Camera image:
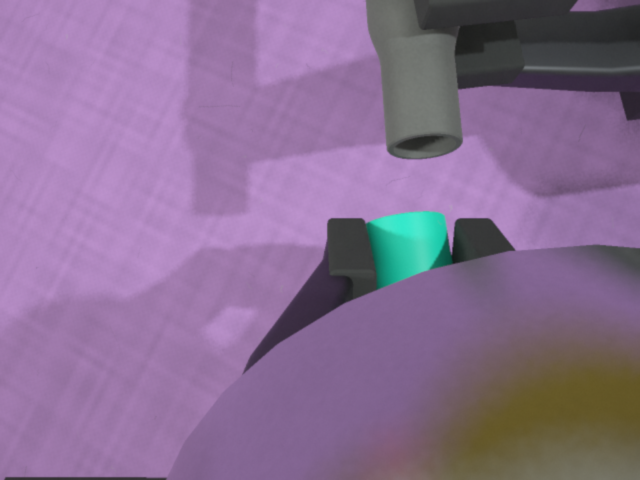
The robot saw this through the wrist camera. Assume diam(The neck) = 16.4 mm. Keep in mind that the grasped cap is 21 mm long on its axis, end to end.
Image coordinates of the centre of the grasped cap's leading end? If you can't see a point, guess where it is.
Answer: (402, 222)
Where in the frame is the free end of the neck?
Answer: (424, 147)
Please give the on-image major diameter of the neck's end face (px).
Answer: 77
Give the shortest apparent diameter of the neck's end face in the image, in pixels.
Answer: 26
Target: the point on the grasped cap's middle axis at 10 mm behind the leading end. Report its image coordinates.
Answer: (408, 259)
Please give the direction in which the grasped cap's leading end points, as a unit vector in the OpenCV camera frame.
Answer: [-0.11, -0.97, 0.19]
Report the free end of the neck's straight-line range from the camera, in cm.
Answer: 12.9 cm
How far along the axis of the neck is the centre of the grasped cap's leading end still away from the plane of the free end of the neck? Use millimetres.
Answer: 9.9 mm
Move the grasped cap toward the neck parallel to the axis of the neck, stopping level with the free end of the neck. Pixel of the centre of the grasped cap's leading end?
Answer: (399, 185)
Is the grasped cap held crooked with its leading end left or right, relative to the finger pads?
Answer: left
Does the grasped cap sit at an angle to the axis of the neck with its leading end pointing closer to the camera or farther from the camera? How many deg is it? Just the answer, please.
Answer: 1° closer
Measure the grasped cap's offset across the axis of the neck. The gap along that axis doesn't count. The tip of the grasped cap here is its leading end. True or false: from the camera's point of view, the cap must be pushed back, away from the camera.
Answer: False
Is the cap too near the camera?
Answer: No
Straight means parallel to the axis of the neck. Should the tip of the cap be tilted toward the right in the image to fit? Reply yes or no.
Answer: yes
